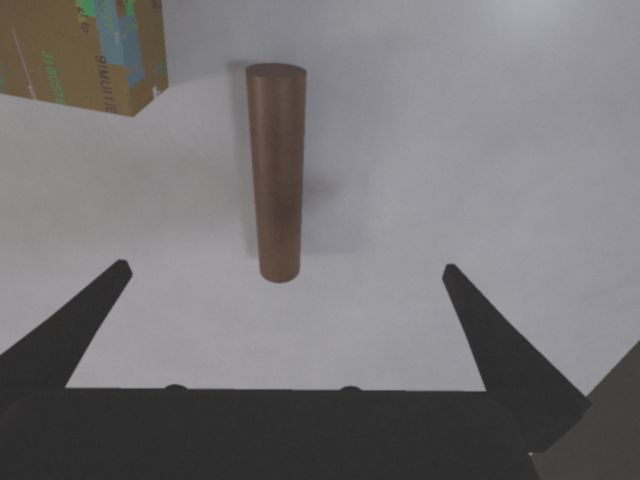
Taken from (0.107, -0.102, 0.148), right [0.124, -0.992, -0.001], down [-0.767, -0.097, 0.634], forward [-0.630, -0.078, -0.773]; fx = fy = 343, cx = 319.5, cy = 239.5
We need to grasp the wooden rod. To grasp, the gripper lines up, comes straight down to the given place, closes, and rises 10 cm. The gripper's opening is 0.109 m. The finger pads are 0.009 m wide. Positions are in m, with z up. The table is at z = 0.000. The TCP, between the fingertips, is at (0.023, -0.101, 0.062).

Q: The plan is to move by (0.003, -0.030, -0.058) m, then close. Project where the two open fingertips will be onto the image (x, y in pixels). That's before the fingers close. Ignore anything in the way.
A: (246, 184) and (472, 187)

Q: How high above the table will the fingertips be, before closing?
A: 0.004 m

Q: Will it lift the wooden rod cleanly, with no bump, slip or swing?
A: Yes

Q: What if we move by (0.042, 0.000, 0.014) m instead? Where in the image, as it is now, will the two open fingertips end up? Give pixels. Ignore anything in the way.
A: (64, 179) and (522, 185)

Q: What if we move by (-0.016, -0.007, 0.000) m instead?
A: (157, 299) and (445, 302)
